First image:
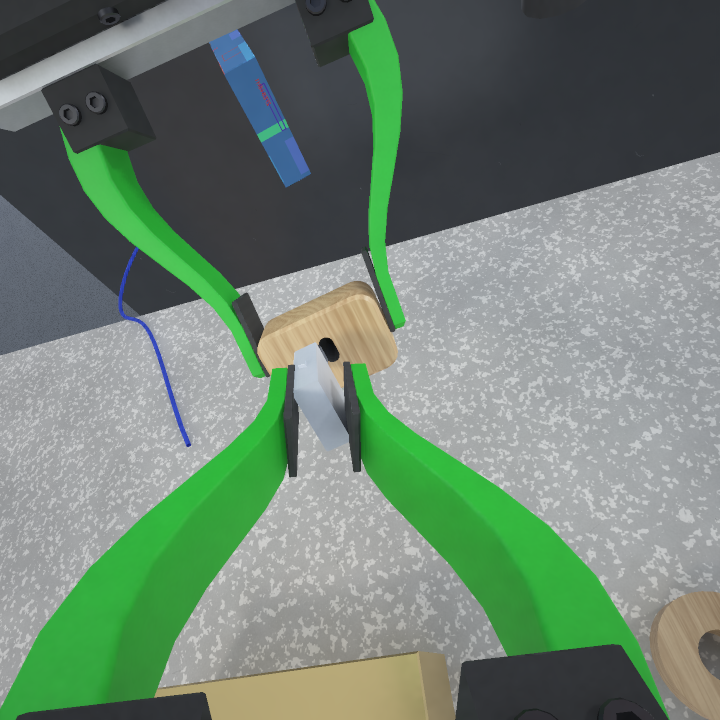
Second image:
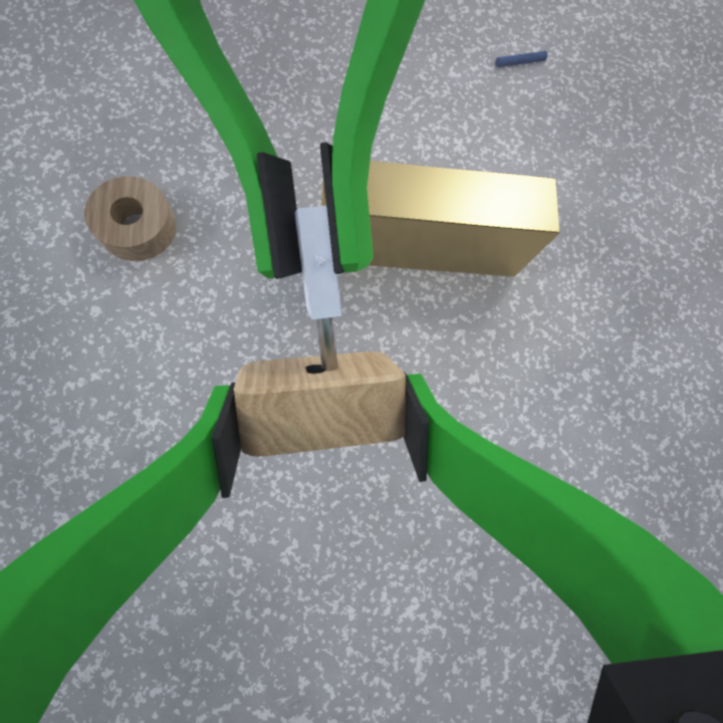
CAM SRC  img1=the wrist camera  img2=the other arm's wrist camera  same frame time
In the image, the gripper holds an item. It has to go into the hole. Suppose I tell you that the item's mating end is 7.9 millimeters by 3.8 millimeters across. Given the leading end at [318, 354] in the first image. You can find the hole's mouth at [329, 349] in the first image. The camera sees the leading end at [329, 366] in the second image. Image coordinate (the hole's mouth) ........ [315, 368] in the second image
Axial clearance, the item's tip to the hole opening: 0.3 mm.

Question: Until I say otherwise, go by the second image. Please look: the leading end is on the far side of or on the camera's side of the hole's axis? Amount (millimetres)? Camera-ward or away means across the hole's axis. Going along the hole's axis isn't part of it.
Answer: far side, 0.3 mm
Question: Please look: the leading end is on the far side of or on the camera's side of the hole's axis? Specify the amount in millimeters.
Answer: far side, 0.3 mm
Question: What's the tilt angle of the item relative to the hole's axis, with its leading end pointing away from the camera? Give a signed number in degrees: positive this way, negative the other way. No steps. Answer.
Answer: 0.3
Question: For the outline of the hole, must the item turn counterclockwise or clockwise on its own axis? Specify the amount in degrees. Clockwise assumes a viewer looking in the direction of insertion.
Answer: counterclockwise, 0.3°
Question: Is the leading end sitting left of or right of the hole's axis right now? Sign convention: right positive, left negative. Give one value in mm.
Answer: 3.6
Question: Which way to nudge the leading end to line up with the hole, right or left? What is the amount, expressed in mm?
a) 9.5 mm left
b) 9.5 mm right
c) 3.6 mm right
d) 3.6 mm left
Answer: d
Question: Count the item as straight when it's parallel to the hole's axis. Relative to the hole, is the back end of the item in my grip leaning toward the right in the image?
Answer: No
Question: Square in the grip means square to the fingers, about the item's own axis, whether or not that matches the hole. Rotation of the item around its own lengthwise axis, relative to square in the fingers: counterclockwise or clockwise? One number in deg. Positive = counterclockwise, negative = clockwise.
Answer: 23.8
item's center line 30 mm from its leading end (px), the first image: [321, 402]
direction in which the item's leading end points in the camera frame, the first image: [-0.10, -0.40, 0.91]
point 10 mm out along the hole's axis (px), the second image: [312, 329]
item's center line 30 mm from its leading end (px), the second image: [314, 242]
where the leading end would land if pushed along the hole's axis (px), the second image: [329, 367]
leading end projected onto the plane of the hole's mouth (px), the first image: [318, 354]
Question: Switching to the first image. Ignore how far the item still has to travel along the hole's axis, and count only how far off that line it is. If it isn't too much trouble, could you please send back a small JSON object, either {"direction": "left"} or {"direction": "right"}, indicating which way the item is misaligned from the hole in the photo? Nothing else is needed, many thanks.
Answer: {"direction": "left"}
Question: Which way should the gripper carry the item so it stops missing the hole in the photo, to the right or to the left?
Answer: It should carry it to the right.
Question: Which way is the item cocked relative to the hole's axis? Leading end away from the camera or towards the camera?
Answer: away
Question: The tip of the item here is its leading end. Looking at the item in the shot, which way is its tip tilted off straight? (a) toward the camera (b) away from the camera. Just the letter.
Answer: b
